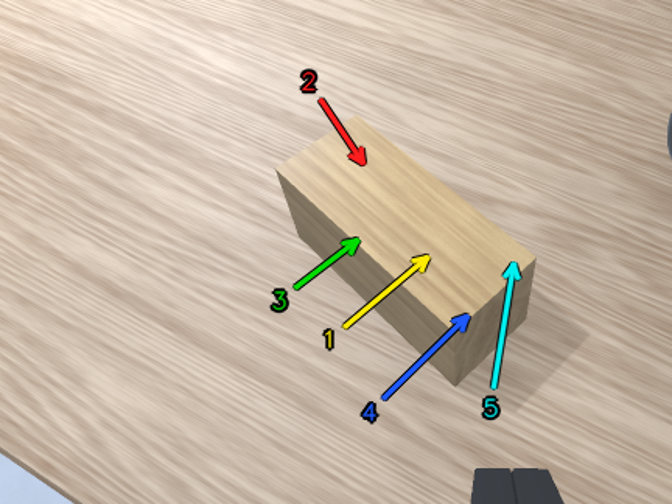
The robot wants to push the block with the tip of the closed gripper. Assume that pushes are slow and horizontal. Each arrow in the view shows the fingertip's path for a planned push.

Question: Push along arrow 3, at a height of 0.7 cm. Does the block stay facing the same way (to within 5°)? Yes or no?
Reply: No

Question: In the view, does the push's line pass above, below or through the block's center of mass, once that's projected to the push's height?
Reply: Above it

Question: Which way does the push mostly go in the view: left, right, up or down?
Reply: right

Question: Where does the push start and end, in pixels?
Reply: From (296, 287) to (357, 240)
